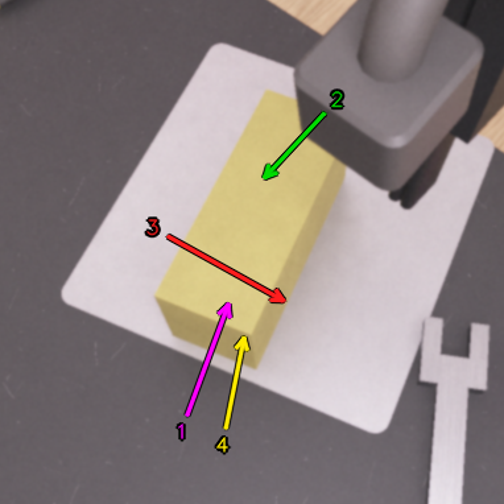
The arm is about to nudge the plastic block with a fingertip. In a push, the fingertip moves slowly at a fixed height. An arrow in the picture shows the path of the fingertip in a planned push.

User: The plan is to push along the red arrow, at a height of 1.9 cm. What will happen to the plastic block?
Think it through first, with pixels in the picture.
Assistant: The push goes from (168, 236) to (283, 300).
In the picture, it goes mostly right.
The center of mass is at (261, 229). Projected to the push's height, it's at (262, 241).
The push's line passes below the center of mass.
Pushing right, below the center of mass, turns it counterclockwise.
Answer: It slides, and turns counterclockwise by about 45° (seen from above).
